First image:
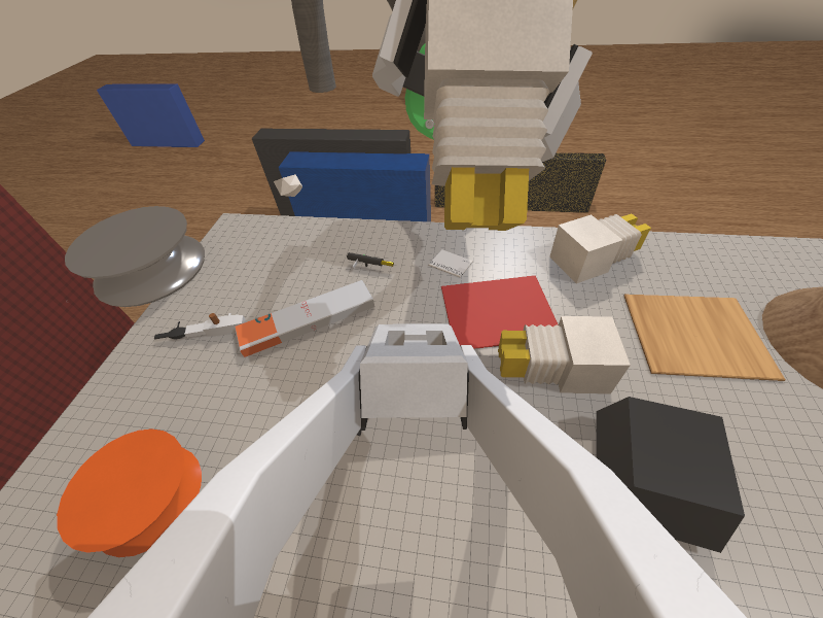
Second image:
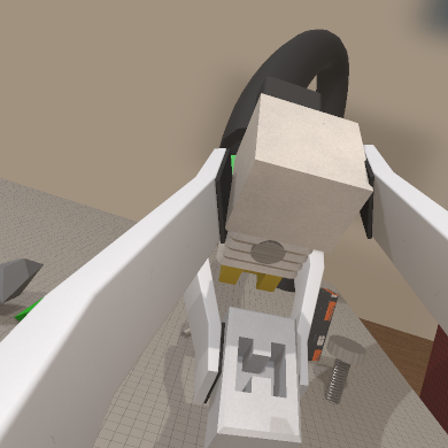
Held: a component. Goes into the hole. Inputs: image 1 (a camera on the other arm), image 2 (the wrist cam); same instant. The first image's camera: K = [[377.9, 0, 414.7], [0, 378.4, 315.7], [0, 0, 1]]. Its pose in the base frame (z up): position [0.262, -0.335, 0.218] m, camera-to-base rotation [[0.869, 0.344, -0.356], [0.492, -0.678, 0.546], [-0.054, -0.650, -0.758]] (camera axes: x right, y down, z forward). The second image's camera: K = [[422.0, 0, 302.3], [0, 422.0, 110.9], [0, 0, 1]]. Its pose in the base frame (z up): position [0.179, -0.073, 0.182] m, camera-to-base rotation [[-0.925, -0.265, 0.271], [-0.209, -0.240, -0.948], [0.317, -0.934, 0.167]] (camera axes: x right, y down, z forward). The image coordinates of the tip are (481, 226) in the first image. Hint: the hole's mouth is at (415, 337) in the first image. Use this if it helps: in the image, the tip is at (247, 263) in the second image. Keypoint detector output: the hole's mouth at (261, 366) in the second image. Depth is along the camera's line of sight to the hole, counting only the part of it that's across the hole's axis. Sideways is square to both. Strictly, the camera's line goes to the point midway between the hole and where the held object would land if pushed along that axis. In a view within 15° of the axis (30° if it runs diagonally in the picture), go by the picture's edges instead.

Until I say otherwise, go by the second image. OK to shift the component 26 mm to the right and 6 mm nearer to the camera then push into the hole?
Not yet. Tilt the component's rear end 4° further from the camera, pivoting on its tip. Then make that move, and slide it straight in.
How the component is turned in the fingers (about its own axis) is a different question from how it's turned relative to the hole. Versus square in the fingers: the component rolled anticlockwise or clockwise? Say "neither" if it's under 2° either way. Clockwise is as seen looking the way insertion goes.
neither
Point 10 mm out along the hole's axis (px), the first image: (415, 311)
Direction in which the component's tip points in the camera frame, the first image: [-0.01, 0.99, 0.13]
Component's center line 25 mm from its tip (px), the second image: (268, 224)
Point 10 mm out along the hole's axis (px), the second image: (270, 353)
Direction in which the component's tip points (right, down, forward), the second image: [-0.37, 0.76, 0.53]
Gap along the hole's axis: 39 mm
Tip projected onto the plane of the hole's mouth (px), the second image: (218, 319)
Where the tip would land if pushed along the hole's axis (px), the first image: (478, 349)
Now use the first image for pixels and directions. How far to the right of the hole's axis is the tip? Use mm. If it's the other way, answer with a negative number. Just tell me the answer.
22
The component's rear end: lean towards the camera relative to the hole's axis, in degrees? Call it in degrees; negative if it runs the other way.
-4
